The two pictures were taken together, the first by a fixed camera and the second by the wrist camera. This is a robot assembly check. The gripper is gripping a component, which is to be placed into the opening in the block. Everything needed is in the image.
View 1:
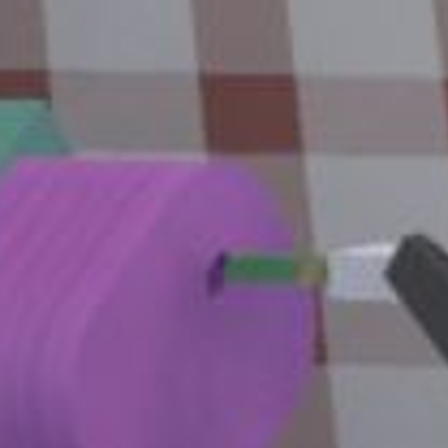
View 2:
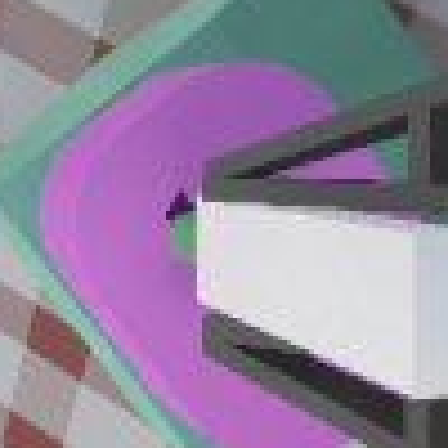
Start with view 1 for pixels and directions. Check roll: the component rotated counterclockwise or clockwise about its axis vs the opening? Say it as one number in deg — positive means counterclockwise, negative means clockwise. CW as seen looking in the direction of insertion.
-38.0

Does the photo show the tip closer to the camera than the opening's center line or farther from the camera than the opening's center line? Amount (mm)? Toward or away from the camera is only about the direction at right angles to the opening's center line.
closer, 1 mm

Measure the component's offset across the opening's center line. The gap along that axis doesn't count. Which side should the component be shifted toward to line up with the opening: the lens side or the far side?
the far side

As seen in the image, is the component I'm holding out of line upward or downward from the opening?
upward

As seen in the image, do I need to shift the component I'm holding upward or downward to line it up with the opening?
downward
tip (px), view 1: (237, 266)
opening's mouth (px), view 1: (220, 274)
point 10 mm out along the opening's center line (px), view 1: (306, 278)
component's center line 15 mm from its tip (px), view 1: (368, 271)
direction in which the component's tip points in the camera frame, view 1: [-0.74, 0.00, 0.67]
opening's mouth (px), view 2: (188, 222)
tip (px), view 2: (184, 236)
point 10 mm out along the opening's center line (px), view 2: (214, 229)
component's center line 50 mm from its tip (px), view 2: (371, 292)
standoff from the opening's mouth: 3 mm
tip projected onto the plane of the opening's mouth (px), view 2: (177, 234)
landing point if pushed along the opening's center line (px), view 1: (212, 265)

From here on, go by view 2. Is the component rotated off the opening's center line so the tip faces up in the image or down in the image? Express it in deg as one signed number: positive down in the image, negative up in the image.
0.0
